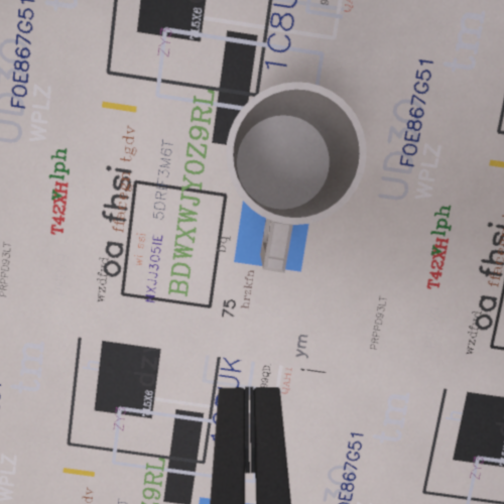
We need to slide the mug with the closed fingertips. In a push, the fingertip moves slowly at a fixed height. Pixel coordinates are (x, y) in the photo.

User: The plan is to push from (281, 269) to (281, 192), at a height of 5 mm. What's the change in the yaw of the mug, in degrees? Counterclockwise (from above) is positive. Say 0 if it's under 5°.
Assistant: 0
